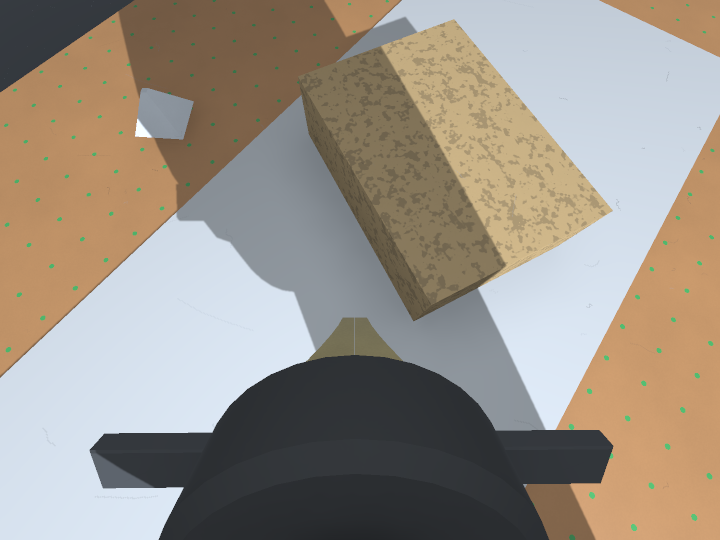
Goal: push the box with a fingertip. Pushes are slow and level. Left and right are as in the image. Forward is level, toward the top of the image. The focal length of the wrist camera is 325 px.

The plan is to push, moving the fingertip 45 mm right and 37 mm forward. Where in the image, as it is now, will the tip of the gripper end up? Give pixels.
(445, 250)

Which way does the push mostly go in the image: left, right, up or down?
right

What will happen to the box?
It slides, and turns counterclockwise by about 15° (seen from above).
